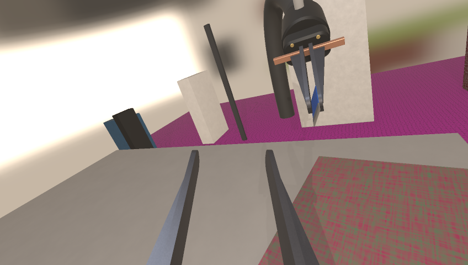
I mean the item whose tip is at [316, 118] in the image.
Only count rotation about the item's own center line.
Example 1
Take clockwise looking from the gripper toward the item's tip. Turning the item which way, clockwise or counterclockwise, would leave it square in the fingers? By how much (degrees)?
Clockwise, 19.7°
